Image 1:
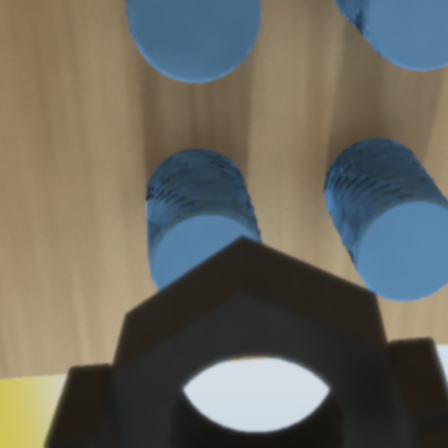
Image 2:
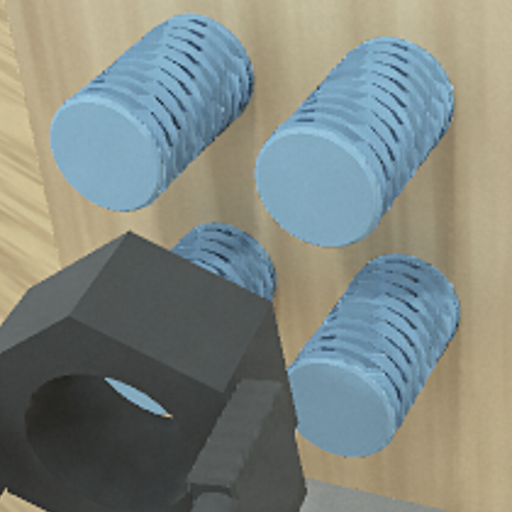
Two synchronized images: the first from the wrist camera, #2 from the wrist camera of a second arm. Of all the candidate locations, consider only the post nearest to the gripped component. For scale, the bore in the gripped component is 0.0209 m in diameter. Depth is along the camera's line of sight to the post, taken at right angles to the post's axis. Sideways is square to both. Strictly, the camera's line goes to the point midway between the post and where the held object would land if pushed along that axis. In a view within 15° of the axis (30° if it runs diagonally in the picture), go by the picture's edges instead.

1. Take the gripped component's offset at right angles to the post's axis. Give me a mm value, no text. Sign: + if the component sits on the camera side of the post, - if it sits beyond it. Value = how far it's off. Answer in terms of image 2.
-4.5
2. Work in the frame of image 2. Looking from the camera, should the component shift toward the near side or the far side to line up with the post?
Near side
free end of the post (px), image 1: (208, 266)
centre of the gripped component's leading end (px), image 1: (256, 365)
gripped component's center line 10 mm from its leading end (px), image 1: (256, 404)
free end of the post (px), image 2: (314, 191)
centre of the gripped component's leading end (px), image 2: (164, 354)
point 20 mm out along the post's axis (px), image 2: (252, 265)
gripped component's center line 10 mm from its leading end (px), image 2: (132, 406)
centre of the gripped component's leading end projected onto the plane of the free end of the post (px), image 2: (292, 204)
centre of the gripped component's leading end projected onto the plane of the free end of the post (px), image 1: (230, 249)
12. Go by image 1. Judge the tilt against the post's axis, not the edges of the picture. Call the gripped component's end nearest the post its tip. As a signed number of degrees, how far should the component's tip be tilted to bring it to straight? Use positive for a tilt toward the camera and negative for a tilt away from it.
+3°
